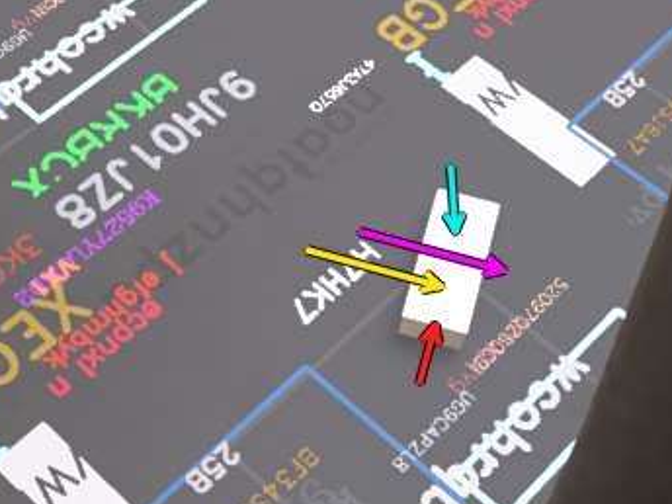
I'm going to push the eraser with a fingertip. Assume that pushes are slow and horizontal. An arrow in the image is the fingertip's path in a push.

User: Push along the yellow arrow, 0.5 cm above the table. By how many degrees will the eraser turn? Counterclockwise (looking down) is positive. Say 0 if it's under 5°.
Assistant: 25
